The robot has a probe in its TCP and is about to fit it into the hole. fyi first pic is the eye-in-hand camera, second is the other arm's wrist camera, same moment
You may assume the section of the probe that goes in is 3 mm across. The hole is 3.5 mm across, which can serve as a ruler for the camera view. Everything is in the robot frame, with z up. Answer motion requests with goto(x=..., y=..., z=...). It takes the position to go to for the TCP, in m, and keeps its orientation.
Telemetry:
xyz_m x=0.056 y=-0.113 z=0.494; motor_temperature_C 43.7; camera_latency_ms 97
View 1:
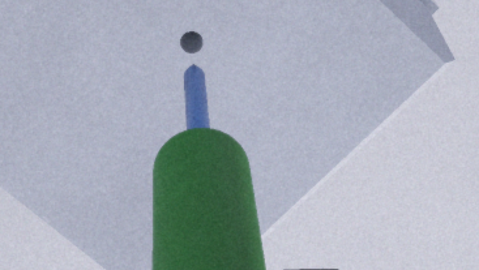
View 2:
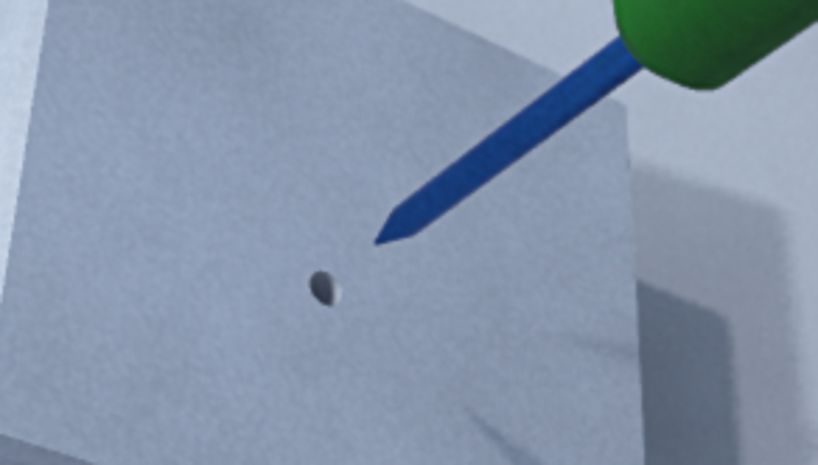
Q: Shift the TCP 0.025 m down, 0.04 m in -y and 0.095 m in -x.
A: goto(x=-0.039, y=-0.153, z=0.469)
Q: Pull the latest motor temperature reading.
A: 43.7 C
